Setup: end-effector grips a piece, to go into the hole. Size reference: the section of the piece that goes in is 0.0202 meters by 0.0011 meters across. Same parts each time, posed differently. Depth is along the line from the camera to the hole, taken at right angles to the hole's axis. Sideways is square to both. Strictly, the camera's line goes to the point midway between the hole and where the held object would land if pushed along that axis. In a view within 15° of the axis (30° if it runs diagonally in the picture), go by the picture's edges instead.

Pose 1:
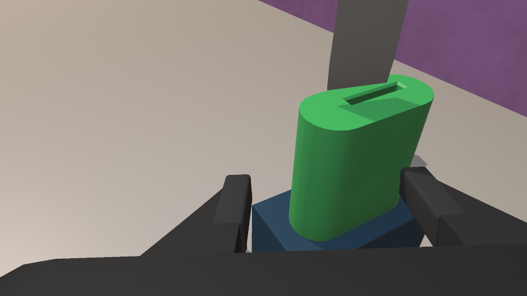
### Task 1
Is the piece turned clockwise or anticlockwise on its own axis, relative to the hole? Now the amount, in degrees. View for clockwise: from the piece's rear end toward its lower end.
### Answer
Clockwise, 13.8 deg
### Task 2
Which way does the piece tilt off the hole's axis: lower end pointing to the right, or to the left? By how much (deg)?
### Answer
0.0 deg
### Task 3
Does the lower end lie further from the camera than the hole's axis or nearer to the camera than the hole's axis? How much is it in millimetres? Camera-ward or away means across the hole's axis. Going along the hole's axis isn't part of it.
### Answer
Nearer, 5.4 mm
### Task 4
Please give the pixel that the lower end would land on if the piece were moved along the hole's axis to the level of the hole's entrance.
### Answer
(355, 97)

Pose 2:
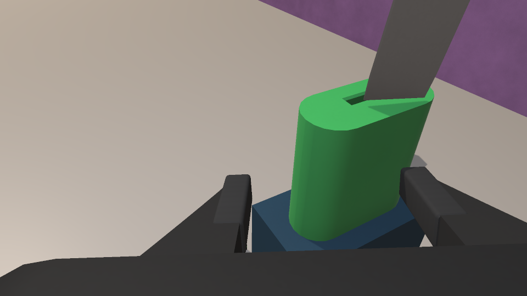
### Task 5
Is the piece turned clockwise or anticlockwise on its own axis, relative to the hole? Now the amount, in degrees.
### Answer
Clockwise, 20.0 deg
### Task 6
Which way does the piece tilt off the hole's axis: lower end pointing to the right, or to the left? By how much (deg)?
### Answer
Left, 4.8 deg
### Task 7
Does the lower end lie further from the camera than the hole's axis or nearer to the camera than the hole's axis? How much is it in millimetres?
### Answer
Nearer, 4.0 mm
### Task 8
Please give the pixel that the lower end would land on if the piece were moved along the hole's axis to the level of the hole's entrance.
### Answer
(393, 102)

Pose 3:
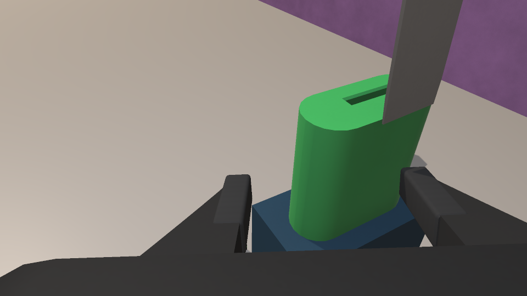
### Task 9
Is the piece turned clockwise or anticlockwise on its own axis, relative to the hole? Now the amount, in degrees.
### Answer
Clockwise, 0.5 deg
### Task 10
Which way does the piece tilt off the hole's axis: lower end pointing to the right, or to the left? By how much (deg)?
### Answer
Right, 3.5 deg
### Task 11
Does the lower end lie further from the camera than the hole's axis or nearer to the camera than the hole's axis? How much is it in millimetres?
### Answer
Nearer, 9.7 mm
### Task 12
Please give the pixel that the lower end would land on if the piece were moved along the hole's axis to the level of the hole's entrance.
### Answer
(407, 115)

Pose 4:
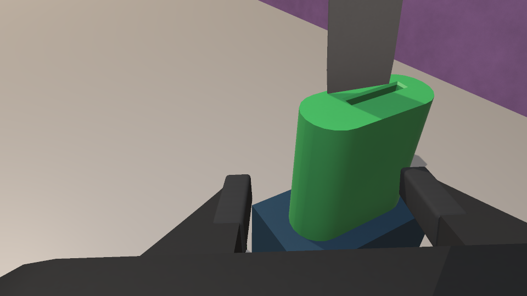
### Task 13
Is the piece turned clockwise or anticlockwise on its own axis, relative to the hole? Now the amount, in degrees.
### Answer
Clockwise, 21.4 deg
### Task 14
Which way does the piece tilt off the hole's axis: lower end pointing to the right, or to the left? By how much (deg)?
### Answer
Right, 5.0 deg
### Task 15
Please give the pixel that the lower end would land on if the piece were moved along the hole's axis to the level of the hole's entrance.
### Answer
(357, 92)

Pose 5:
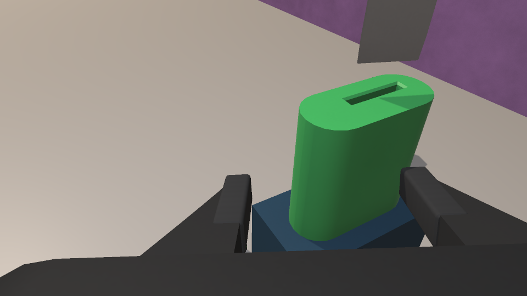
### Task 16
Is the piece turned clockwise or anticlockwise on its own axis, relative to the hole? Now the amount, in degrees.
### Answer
Clockwise, 20.7 deg
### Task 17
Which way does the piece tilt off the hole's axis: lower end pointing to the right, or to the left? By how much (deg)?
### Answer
0.0 deg
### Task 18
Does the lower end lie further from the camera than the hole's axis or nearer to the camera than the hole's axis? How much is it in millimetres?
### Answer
Further, 4.3 mm
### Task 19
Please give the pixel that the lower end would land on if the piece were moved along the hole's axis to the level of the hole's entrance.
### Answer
(381, 87)

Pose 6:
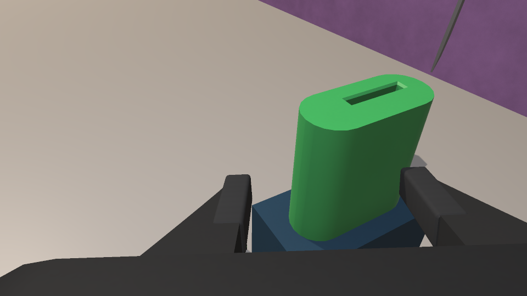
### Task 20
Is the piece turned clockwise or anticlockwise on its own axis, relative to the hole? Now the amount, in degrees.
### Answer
Anticlockwise, 29.6 deg
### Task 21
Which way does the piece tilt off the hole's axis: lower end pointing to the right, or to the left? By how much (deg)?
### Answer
Left, 4.1 deg
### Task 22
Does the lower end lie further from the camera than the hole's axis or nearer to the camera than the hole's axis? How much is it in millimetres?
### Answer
Further, 26.0 mm
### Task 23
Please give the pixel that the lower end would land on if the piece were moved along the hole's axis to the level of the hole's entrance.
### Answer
(434, 68)

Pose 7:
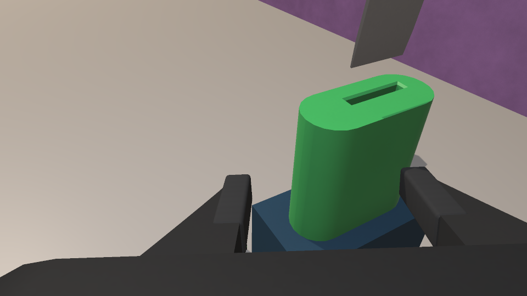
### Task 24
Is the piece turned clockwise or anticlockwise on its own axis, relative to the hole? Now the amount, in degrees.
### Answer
Clockwise, 1.0 deg
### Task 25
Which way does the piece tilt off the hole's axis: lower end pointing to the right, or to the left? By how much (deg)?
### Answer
Left, 4.5 deg
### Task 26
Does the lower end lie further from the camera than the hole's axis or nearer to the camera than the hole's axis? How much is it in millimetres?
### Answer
Nearer, 3.0 mm
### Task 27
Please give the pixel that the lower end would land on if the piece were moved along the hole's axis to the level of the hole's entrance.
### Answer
(369, 96)

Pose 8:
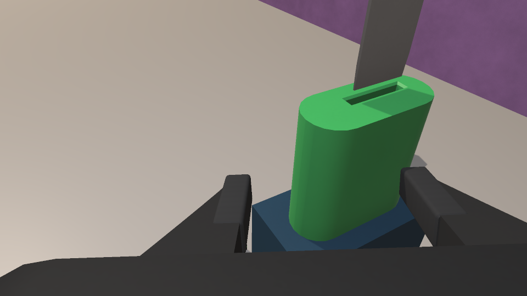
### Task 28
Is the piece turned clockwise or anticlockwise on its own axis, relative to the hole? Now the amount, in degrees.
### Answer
0.0 deg
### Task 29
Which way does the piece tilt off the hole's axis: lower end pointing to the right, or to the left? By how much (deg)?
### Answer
0.0 deg
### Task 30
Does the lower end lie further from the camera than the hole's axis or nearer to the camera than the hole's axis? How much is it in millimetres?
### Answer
0.0 mm
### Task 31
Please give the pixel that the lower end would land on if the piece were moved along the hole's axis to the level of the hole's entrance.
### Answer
(375, 92)
